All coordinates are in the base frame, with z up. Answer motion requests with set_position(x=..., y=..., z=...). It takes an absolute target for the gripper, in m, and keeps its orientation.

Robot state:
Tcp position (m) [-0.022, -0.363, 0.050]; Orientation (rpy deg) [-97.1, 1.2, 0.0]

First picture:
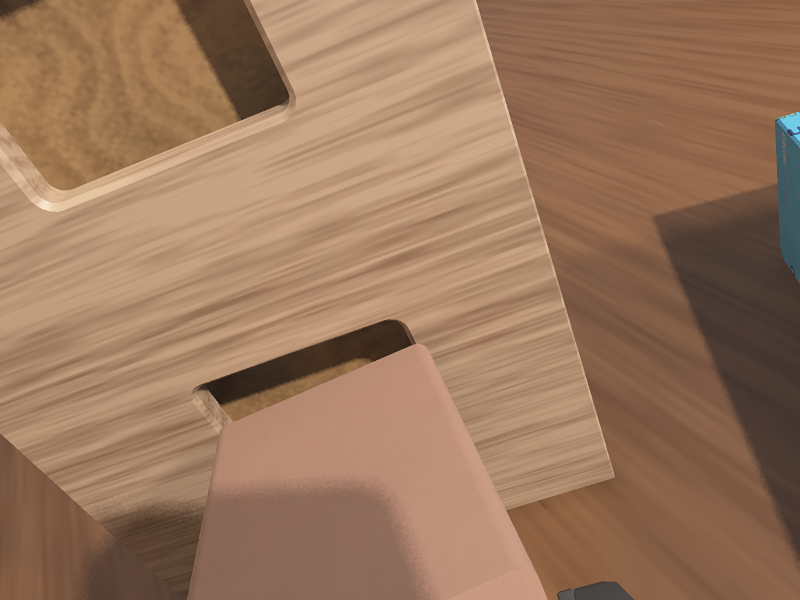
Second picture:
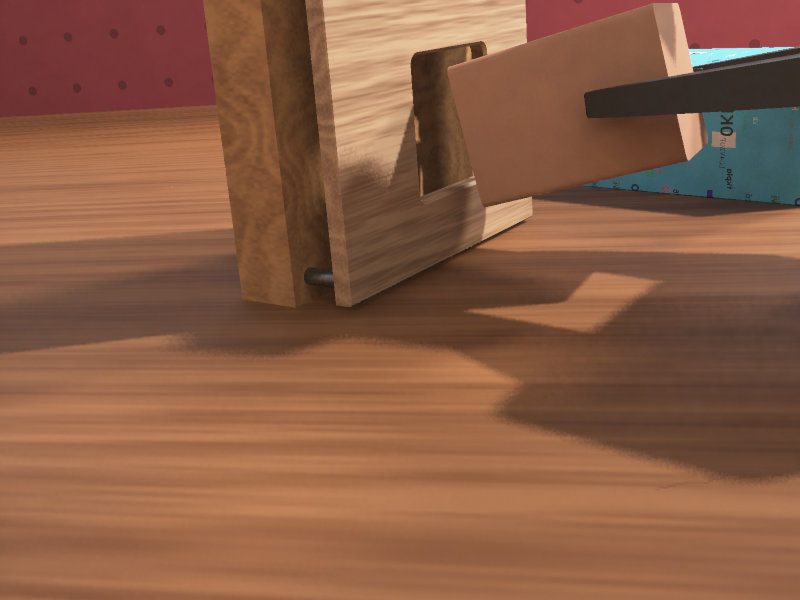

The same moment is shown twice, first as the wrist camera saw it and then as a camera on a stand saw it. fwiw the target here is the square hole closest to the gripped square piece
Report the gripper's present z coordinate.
0.050
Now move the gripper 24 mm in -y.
set_position(x=-0.022, y=-0.387, z=0.050)
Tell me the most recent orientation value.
[-97.1, 1.2, 0.0]
